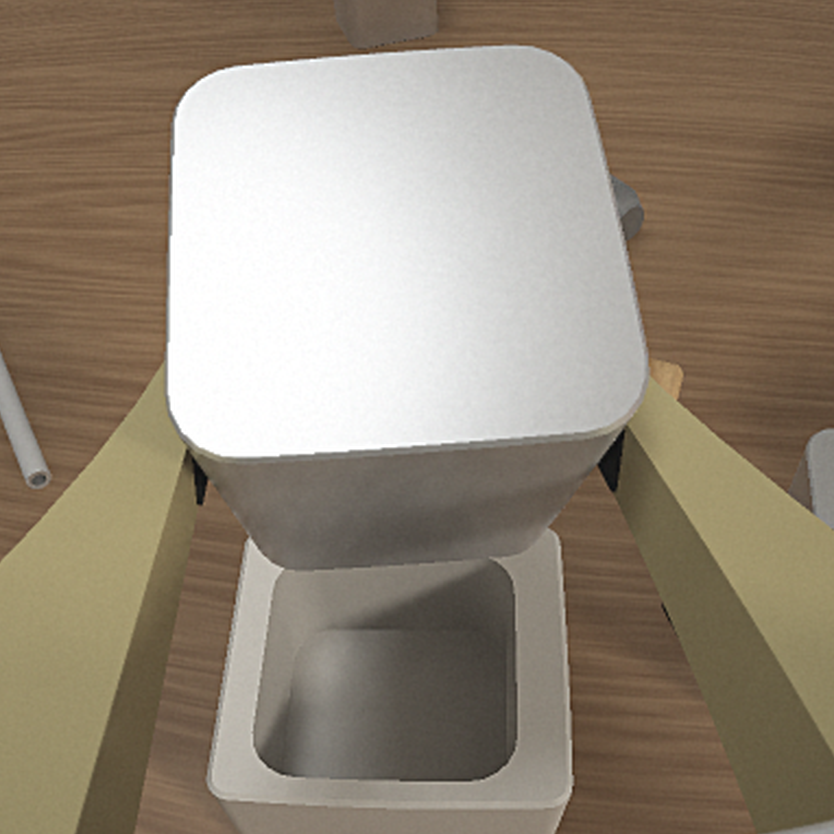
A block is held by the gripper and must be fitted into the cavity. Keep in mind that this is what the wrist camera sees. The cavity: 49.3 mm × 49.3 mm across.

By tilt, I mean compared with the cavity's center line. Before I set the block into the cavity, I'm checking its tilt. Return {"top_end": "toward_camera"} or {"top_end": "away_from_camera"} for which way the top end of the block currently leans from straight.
{"top_end": "toward_camera"}

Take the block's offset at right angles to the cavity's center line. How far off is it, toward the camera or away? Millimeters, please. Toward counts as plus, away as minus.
-16.3 mm

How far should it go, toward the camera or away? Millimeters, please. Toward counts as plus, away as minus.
+16.3 mm

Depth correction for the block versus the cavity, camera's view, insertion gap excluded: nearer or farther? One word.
nearer

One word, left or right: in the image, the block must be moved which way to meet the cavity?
left

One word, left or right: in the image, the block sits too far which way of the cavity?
right

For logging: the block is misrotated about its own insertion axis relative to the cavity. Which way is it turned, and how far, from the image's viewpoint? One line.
counterclockwise 5.3 degrees
